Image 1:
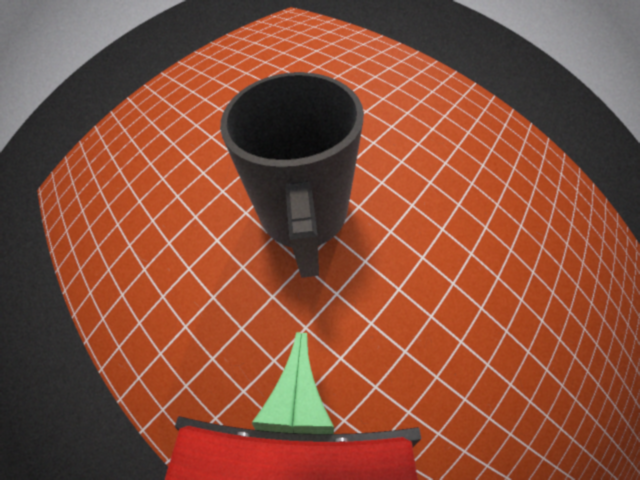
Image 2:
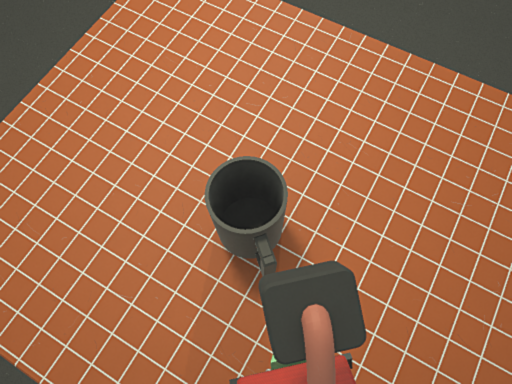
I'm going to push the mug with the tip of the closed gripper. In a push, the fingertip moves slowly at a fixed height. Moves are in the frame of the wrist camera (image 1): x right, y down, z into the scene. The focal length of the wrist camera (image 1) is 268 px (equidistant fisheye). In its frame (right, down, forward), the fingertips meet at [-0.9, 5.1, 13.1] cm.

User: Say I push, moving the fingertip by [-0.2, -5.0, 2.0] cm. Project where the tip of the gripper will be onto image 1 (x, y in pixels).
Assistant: [299, 240]

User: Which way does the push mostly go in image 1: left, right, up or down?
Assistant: up

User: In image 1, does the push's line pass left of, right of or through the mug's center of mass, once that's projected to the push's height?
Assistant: Through it

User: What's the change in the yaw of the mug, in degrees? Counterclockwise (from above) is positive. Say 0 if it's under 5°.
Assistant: 0

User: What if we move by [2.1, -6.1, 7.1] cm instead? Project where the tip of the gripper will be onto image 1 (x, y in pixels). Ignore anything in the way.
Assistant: [336, 226]

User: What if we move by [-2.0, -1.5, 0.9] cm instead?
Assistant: [265, 305]

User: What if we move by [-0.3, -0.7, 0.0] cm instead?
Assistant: [296, 327]

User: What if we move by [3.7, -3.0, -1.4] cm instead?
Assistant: [381, 287]
